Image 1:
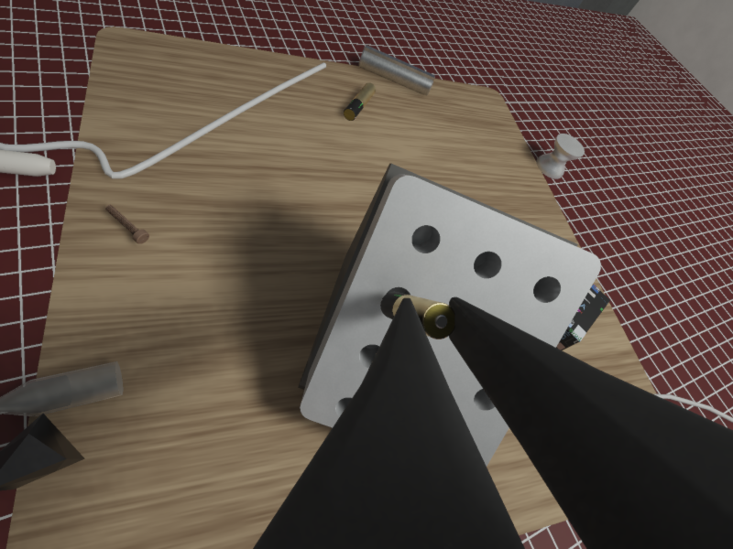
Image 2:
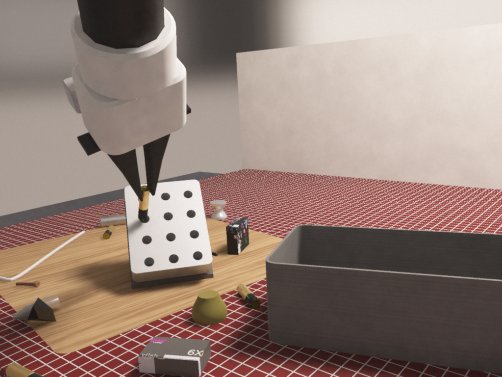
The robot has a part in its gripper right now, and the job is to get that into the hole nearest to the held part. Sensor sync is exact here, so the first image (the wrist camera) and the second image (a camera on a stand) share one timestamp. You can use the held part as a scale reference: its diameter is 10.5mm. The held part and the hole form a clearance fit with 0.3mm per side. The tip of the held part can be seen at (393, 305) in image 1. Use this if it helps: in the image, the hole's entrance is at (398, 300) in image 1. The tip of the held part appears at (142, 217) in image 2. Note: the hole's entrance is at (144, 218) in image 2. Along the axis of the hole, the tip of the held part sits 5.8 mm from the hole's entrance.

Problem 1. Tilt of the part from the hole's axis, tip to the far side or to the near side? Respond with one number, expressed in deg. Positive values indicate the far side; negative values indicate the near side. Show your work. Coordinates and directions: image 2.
Tip at (142, 217)
30 mm back along its center line: (144, 197)
If it were straight, that would be at (141, 204)
The difference has a component of 7.0 px to the far side
At about 0.8 px/mm, that's 7.0 / 0.8 = 8.8 mm
Its back end leans asin(8.8 / 30) = 17° that way, so its tip points to the near side
Answer: -17
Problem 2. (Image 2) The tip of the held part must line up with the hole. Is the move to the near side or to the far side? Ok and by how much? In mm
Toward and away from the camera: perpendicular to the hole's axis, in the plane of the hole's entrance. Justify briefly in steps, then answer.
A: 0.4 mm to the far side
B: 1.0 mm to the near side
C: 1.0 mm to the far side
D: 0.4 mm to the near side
Image 2: tip at (142, 217), hole at (144, 218)
Image 1: tip at (393, 305), hole at (398, 300)
Let g be the gap along the axis, d the offset away from image 2's camera, and s the offset to the right in image 2
s ≈ -2.2 mm
In image 2 it looks 1.8 mm out along the axis: 0.47 g + 0.88 d = 1.8
In image 1 it looks 1.3 mm out along the axis: 0.33 g - 0.73 d + 0.6 s = 1.3
Solving: g = 5.7 mm, d = -1.0 mm
Answer: C
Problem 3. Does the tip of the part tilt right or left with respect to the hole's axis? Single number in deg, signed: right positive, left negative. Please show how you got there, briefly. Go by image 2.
Tip at (142, 217)
30 mm back along its center line: (144, 197)
If it were straight, that would be at (141, 204)
The difference has a component of 3.2 px right
At about 0.94 px/mm, that's 3.2 / 0.94 = 3.4 mm
Its back end leans asin(3.4 / 30) = 7° that way, so its tip points left
Answer: -7
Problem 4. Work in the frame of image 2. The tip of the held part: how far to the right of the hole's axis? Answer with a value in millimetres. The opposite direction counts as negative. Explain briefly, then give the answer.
Tip at (142, 217), hole at (144, 218)
Gap along the axis ≈ 5.8 mm
Pushed straight in, it lands at (142, 219)
Its miss has a component of 1.9 px left
Scale that way ≈ 0.9 px/mm
Offset = 1.9 / 0.9 = 2.1 mm
Answer: -2.1
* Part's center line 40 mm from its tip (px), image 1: (434, 319)
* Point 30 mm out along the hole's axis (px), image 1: (406, 329)
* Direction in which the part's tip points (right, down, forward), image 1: [-0.23, -0.03, 0.97]
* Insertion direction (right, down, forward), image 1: [-0.01, -0.26, 0.97]
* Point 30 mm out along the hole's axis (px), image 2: (143, 206)
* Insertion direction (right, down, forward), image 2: [-0.15, 0.52, 0.84]
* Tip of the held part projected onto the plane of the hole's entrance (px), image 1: (392, 300)
